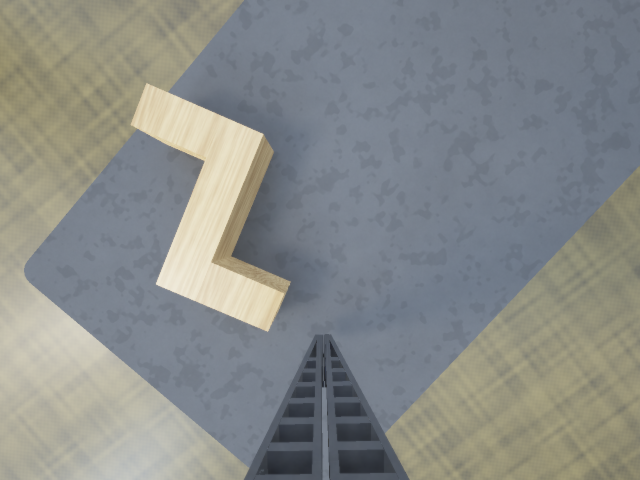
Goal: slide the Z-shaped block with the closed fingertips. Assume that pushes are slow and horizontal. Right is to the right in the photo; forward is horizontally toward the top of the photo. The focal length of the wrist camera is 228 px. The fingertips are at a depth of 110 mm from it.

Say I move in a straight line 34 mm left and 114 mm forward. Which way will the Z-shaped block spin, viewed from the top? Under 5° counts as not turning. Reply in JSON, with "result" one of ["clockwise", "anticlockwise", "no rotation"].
{"result": "anticlockwise"}
